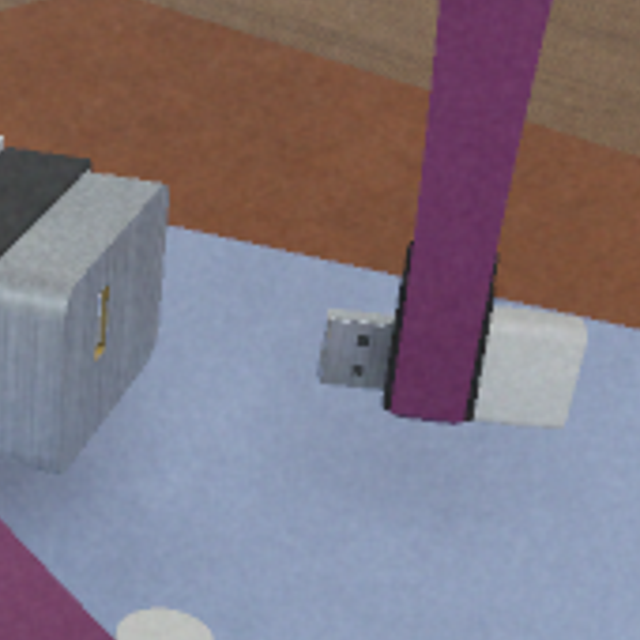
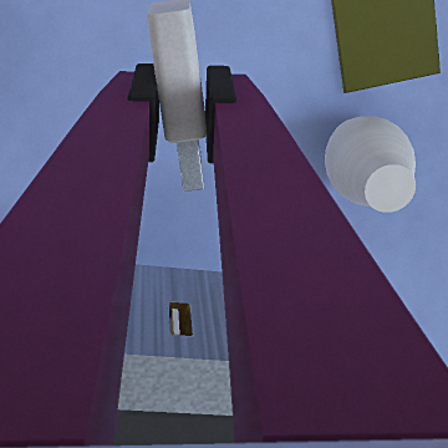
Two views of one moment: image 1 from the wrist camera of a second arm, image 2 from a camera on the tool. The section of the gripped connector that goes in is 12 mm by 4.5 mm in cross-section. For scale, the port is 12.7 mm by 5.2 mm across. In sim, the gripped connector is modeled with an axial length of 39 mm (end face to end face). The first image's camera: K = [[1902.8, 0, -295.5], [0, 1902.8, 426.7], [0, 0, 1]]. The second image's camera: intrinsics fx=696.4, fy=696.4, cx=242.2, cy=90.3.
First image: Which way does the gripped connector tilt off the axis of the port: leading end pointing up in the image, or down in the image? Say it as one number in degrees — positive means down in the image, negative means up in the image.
4

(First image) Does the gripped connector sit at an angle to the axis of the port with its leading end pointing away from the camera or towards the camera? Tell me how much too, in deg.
Towards, 16°

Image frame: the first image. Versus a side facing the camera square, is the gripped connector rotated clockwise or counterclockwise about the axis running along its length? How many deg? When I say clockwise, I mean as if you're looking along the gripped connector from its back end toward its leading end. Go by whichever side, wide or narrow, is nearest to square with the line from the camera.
Counterclockwise, 24°

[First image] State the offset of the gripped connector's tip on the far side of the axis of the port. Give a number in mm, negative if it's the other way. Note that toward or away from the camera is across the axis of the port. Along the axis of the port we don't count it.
2
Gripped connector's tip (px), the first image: (323, 345)
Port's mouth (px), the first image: (101, 322)
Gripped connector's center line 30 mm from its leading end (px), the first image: (515, 367)
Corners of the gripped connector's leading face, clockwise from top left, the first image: (329, 307), (330, 318), (317, 384), (316, 372)
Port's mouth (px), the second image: (180, 318)
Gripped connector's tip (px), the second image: (193, 180)
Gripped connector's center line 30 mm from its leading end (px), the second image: (174, 46)
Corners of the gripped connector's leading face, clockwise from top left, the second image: (183, 171), (203, 168), (204, 189), (183, 192)
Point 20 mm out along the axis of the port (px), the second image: (193, 244)
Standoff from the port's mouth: 37 mm
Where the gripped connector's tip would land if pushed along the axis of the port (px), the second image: (168, 322)
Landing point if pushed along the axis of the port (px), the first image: (108, 305)
